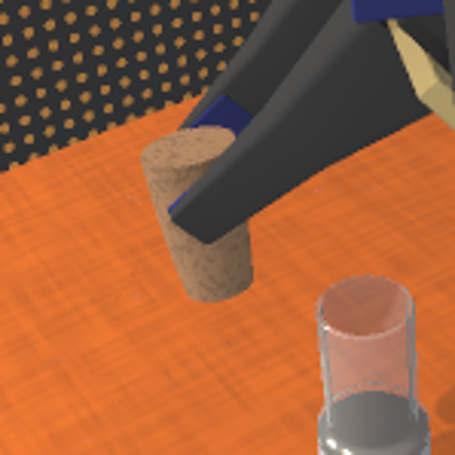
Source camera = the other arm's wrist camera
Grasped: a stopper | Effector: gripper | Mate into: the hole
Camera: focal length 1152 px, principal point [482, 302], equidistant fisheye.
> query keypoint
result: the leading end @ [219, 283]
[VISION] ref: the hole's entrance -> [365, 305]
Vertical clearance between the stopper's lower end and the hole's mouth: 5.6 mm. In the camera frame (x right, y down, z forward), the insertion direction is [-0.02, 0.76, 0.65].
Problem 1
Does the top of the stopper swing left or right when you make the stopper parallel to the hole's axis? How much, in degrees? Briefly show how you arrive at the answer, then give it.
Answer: Leading end at [219, 283]
30 mm back along its center line: [197, 191]
If it were straight, that would be at [206, 198]
The difference has a component of 9.1 px left
At about 3.59 px/mm, that's 9.1 / 3.59 = 2.5 mm
Its top leans asin(2.5 / 30) = 5° that way, so its leading end points right
Final answer: Right, 5°
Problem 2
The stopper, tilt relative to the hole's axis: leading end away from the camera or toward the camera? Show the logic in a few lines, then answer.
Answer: If it were straight, the stopper would be seen about 52° from end-on
It's seen about 61° from end-on
Its top leans 61 - 52 = 9° away from the camera, so its leading end points toward the camera
Final answer: Toward
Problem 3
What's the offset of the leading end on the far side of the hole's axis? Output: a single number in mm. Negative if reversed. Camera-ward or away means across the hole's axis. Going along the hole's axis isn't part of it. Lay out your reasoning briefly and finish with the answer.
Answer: Leading end at [219, 283], hole at [365, 305]
Gap along the axis ≈ 5.6 mm
Pushed straight in, it lands at [222, 298]
Its miss has a component of 24.1 px away from the camera
Scale that way ≈ 2.21 px/mm
Offset = 24.1 / 2.21 = 10.9 mm
Final answer: 10.9
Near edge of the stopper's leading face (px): [219, 301]
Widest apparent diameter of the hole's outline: 89 px
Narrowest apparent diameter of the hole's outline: 57 px
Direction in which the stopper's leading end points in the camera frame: [0.10, 0.84, 0.53]
